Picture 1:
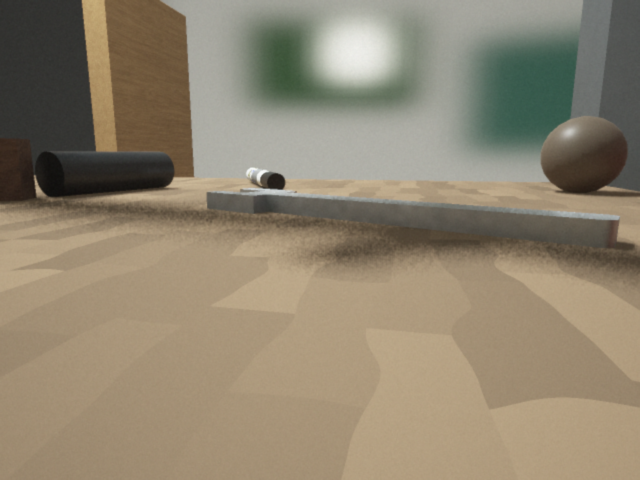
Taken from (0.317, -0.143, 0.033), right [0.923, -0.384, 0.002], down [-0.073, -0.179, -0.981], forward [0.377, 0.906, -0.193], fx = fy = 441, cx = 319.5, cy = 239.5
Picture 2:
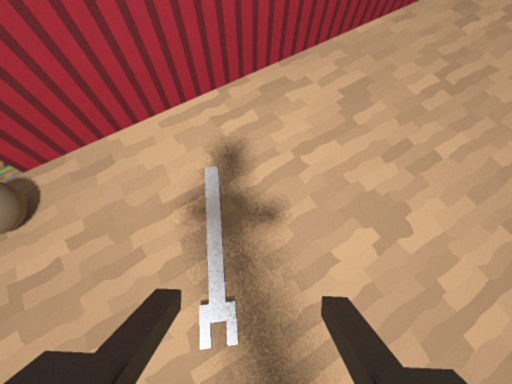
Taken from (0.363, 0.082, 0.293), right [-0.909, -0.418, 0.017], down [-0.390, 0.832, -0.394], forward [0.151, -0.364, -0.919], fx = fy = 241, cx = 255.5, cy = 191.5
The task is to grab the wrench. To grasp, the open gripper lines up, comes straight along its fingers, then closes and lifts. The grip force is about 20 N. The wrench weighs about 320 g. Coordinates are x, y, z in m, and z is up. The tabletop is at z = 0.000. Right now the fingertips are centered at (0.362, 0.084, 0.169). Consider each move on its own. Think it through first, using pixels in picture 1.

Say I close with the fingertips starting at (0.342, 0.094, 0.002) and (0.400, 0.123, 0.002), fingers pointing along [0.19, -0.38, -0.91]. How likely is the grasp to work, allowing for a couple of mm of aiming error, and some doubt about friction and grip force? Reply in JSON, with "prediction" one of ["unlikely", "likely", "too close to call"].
Open fingertips: (188, 214) and (278, 203)
Their height above the table: 0.002 m
Way in: a finger hits the wrench at (273, 189).
Answer: {"prediction": "unlikely"}

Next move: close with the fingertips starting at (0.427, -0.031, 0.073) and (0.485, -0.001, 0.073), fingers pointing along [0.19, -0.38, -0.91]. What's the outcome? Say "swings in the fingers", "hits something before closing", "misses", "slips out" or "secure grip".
Open fingertips: (509, 19) and (559, 55)
Their height above the table: 0.073 m
Way in: clear.
Between the pads: nothing. They close 0.068 m short of it.
Answer: misses

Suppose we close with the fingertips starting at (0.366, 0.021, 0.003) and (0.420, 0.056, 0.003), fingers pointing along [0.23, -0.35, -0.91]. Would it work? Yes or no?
Open fingertips: (273, 230) and (356, 212)
Their height above the table: 0.003 m
Way in: a finger hits the wrench at (347, 199).
Answer: No
